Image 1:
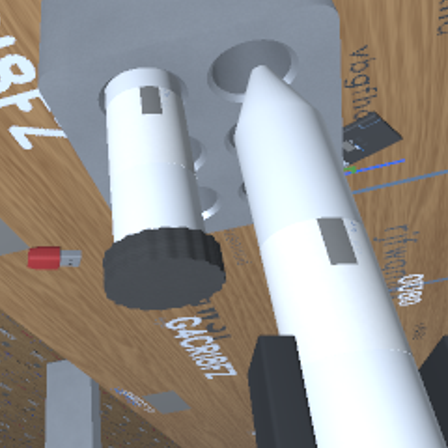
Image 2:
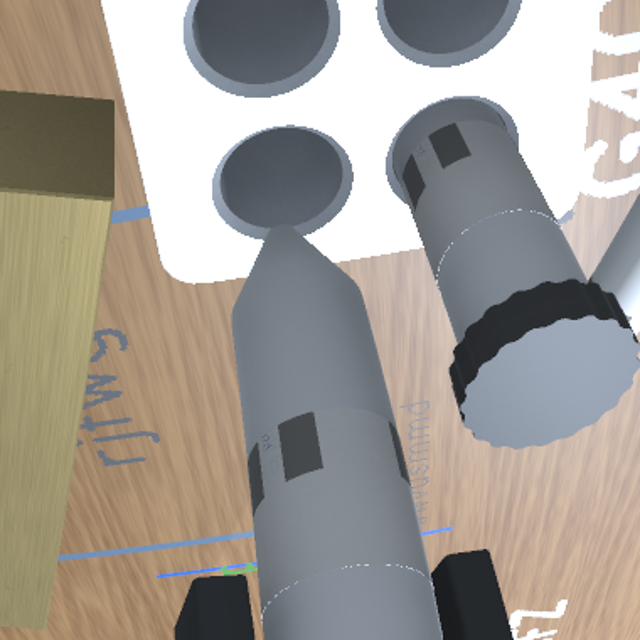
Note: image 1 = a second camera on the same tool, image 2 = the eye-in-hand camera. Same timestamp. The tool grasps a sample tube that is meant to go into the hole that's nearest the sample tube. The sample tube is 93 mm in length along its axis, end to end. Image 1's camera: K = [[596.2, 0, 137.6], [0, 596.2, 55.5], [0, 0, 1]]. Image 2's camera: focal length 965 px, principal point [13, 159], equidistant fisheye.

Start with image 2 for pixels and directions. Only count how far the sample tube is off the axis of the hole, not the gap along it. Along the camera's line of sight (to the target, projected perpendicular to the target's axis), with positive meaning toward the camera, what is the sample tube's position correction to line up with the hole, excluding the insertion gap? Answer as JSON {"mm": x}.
{"mm": 6}

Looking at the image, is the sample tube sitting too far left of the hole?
Yes

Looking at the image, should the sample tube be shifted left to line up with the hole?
No

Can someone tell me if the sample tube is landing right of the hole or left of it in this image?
It's landing left of it.
